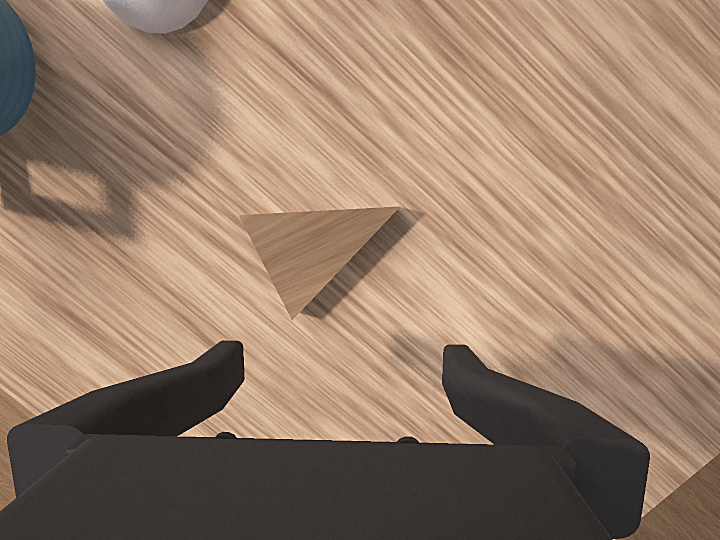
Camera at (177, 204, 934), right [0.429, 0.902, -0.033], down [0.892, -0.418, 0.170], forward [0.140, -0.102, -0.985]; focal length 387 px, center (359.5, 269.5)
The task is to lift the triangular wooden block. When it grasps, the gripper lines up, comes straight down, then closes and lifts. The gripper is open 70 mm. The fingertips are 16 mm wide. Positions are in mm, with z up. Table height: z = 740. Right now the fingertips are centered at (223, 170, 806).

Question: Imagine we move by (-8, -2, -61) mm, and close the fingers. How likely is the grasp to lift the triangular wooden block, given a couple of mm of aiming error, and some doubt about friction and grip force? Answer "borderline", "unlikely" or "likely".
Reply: borderline

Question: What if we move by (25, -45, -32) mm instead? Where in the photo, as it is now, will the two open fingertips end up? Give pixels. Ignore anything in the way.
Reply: (206, 420) and (359, 424)

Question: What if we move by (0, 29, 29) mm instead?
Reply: (303, 363) and (564, 368)

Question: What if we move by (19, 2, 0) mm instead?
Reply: (273, 406) and (469, 411)

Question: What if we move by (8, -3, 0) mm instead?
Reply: (247, 385) and (443, 389)
